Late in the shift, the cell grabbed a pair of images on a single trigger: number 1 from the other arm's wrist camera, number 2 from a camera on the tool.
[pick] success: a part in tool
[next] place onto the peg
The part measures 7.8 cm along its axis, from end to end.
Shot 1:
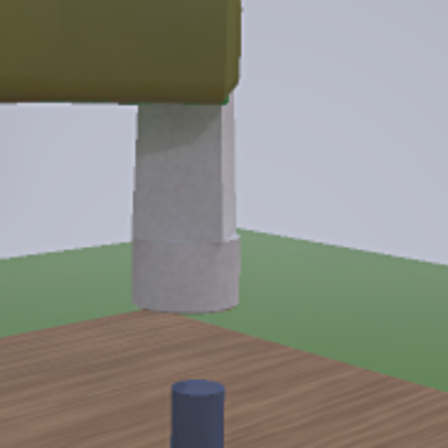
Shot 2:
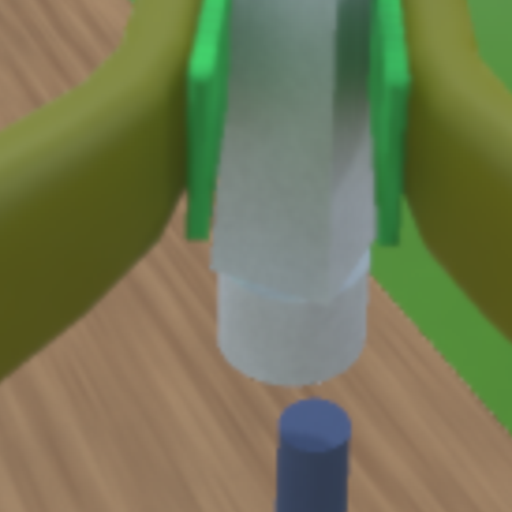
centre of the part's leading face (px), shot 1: [185, 303]
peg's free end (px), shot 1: [197, 387]
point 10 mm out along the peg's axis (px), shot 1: [199, 307]
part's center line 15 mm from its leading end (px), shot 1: [186, 178]
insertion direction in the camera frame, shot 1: [-0.02, 0.97, 0.25]
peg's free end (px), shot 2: [314, 424]
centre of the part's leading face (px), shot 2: [291, 336]
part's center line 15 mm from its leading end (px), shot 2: [297, 183]
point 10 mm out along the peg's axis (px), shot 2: [318, 327]
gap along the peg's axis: 0.010 m
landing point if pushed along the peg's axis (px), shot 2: [287, 434]
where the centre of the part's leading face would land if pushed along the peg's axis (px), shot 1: [183, 382]

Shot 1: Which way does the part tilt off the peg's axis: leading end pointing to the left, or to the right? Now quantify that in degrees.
0.0 deg

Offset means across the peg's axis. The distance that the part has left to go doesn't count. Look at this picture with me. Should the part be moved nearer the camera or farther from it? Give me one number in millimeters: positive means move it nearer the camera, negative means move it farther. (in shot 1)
+2 mm

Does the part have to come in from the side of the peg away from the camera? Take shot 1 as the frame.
Yes
